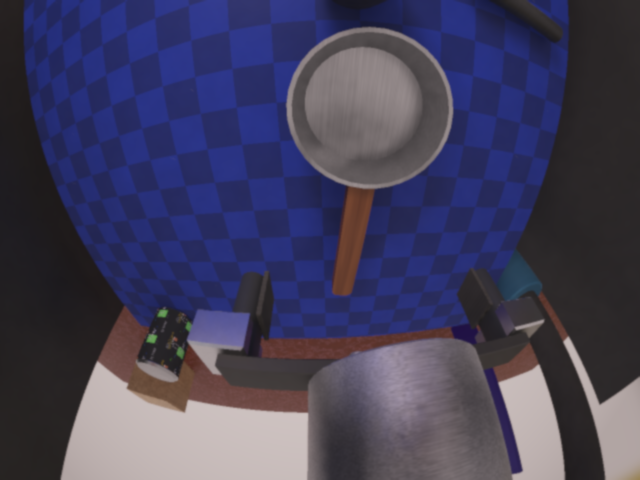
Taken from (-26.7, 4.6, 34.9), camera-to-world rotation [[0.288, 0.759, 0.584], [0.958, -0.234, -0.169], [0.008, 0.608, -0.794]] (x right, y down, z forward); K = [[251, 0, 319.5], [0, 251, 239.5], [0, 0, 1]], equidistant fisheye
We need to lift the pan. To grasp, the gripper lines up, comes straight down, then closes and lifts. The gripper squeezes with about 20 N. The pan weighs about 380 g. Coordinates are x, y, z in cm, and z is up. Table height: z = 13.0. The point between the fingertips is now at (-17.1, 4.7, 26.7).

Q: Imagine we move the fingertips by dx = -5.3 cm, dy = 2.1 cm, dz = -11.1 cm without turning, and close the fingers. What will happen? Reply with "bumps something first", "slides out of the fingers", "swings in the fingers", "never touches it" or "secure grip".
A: bumps something first

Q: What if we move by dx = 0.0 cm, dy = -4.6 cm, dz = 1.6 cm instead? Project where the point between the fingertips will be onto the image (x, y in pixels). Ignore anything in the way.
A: (285, 328)

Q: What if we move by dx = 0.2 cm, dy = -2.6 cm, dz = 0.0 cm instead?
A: (326, 298)

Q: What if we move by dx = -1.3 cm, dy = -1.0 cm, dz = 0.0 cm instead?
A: (350, 272)

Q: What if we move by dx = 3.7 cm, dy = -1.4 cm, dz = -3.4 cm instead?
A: (355, 287)

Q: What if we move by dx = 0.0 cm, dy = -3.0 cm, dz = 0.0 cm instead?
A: (317, 297)

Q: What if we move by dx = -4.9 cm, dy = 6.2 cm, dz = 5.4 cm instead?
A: (591, 255)

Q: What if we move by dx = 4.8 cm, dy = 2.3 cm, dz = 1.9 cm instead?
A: (427, 349)

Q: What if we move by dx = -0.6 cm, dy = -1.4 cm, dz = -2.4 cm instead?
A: (341, 252)
